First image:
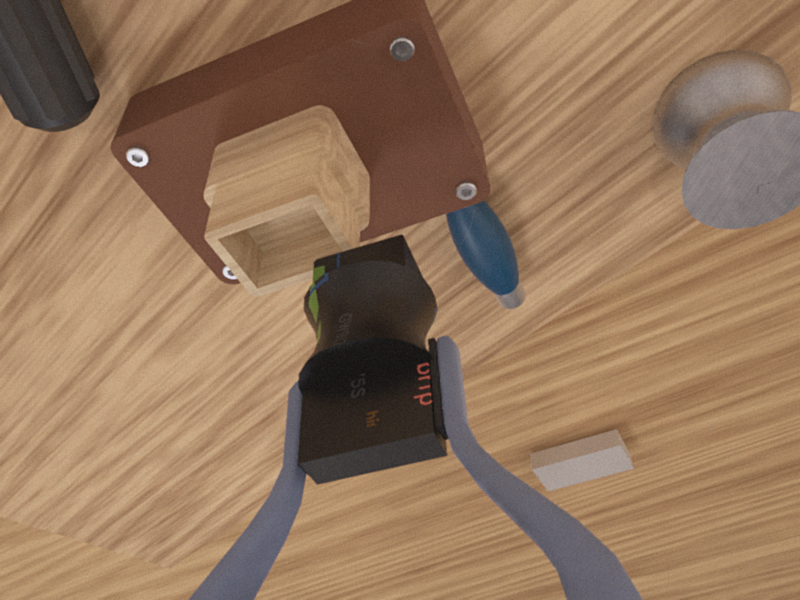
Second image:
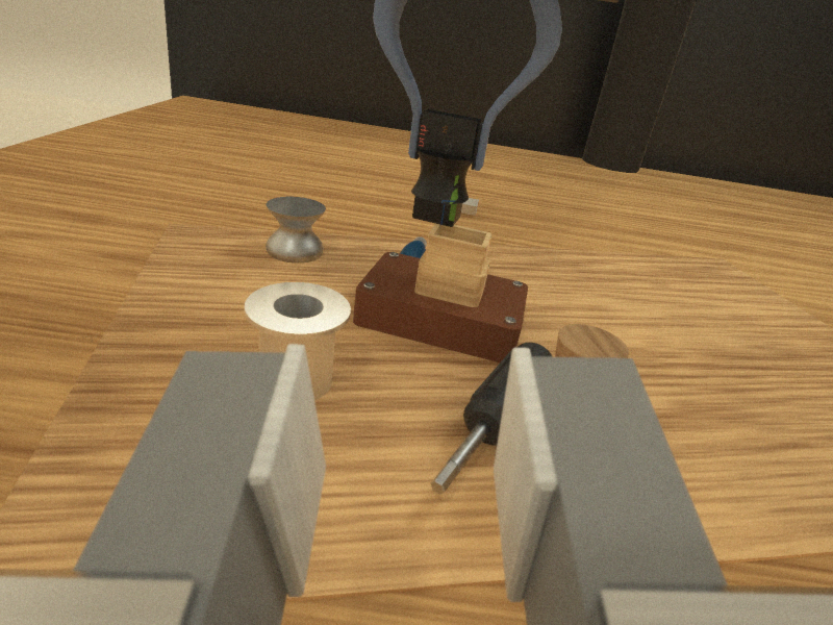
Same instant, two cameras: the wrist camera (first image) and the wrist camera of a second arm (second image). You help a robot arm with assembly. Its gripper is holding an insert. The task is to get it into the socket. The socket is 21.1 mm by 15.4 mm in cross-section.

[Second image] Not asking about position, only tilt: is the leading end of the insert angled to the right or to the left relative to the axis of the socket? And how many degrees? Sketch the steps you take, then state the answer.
Leading end at [436, 218]
30 mm back along its center line: [446, 152]
If it were straight, that would be at [447, 153]
The difference has a component of 0.8 px to the left
At about 2.31 px/mm, that's 0.8 / 2.31 = 0.3 mm
Its back end leans asin(0.3 / 30) = 1° that way, so its leading end points to the right
Final answer: 1 degree right

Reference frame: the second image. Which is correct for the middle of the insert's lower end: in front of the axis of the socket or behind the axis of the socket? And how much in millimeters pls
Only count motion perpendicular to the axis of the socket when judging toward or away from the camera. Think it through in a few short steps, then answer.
The second image: leading end at [436, 218], socket at [460, 234]
The first image: leading end at [370, 268], socket at [283, 249]
Let g be the gap along the axis, d the offset away from the second image's camera, and s the offset to the right in the second image
s ≈ -12.1 mm
In the second image it looks 4.8 mm out along the axis: 0.94 g + 0.34 d + 0.01 s = 4.8
In the first image it looks 18.1 mm across the axis (right is positive): 0.67 d - 0.74 s = 18.1
Solving: g = 0.3 mm, d = 13.7 mm
Final answer: 13.7 mm behind

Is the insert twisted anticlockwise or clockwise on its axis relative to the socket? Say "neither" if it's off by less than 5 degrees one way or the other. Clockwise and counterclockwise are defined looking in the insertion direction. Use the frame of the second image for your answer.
neither

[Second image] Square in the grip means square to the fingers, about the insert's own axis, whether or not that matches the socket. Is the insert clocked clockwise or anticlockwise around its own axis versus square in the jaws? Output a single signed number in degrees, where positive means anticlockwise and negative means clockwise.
-4

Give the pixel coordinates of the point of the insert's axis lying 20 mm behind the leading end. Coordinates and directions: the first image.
[371, 341]

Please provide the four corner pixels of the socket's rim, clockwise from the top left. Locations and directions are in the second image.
[441, 223], [486, 233], [482, 245], [433, 234]

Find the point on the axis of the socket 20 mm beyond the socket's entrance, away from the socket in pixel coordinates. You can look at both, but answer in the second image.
[469, 189]

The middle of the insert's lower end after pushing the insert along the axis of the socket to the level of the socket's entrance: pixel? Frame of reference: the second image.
[436, 219]

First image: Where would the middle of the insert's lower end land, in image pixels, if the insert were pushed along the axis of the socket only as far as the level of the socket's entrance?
[370, 267]

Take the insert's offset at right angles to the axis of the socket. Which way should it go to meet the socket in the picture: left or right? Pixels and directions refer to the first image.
Left

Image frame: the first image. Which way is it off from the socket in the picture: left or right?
Right
